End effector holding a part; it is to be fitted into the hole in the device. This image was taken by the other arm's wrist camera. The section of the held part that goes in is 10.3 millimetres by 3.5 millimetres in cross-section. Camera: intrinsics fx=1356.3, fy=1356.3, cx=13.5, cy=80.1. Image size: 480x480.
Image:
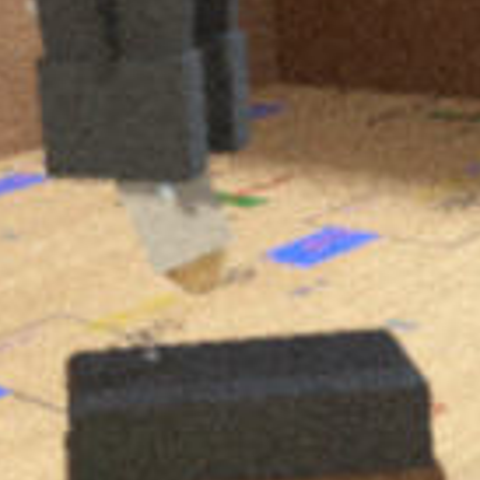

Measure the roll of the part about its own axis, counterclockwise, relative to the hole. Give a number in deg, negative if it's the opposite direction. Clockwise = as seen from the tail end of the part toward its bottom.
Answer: +1
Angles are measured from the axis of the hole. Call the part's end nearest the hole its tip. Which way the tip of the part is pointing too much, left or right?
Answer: It points too much to the right.
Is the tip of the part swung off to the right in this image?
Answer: Yes.
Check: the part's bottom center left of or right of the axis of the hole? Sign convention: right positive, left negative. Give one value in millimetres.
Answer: +8.8
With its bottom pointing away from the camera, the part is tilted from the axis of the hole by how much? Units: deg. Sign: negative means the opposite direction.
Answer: +2
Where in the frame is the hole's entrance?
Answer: (153, 369)
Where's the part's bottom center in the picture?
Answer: (209, 288)
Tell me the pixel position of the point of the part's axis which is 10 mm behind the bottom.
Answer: (181, 226)
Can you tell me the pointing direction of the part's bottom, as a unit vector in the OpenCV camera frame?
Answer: [0.41, 0.90, 0.15]
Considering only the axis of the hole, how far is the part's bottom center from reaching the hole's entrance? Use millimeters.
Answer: 11.5 mm
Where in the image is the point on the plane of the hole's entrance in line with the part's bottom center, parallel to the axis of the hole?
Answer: (214, 364)
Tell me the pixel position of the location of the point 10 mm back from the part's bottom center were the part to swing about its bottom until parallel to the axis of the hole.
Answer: (204, 220)
